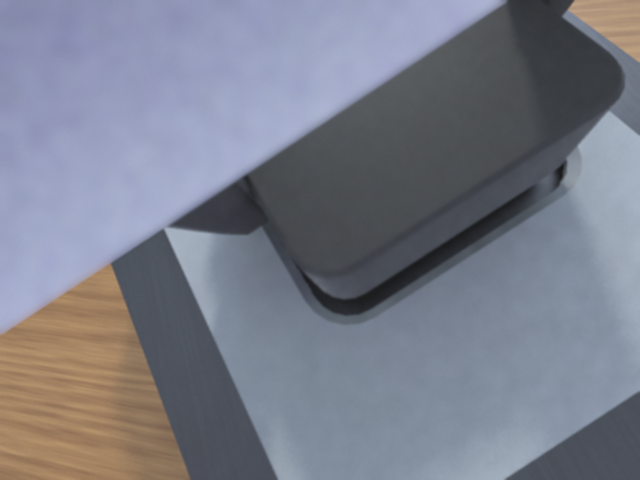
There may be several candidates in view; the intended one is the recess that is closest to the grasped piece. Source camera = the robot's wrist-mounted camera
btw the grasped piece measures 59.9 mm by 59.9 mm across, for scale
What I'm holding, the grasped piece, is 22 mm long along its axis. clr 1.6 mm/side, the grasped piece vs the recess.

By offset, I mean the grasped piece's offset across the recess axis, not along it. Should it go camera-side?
Yes.
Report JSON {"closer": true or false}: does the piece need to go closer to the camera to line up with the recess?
{"closer": true}
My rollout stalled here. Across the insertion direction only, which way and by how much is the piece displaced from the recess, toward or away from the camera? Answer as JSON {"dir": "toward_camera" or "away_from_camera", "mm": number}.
{"dir": "away_from_camera", "mm": 1.3}
